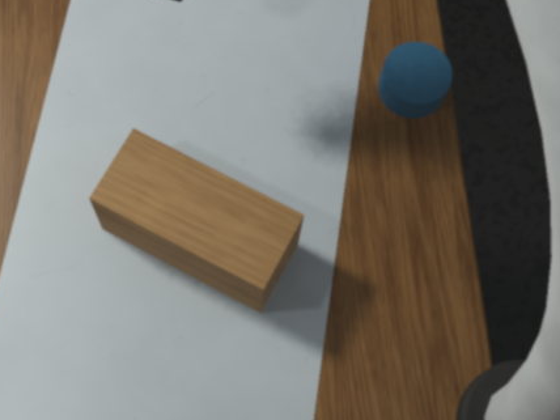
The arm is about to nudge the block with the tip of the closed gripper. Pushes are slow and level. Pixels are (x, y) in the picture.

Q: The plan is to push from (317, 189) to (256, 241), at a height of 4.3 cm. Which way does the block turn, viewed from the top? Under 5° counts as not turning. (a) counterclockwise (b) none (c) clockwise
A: c
